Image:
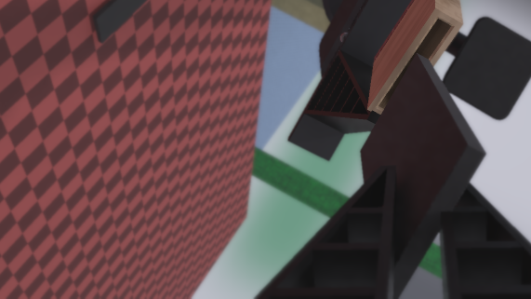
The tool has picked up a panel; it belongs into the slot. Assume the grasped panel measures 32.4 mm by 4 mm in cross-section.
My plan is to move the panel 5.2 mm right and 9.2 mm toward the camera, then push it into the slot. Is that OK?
No. Tilt the panel's rear end 7 degrees left and 14 degrees away from the camera, pivoting on its tip. Then make that move, and push it straight in.
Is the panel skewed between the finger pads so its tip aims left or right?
left
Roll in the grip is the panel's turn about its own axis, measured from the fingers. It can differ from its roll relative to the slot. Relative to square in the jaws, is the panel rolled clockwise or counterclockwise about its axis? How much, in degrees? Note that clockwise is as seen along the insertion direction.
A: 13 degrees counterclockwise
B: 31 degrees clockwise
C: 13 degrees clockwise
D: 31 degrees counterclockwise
B
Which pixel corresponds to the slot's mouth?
(413, 68)
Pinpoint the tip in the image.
(394, 105)
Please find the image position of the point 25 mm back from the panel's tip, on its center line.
(402, 134)
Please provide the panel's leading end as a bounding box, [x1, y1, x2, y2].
[359, 52, 428, 156]
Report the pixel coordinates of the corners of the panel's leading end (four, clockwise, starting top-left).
(416, 52), (428, 59), (372, 156), (359, 150)
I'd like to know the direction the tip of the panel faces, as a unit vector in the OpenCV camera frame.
[-0.12, -0.21, 0.97]
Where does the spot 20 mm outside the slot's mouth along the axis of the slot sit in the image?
(413, 104)
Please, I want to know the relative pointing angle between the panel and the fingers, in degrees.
8 degrees
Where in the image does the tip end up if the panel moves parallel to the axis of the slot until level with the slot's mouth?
(394, 95)
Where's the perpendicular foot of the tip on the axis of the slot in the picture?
(413, 77)
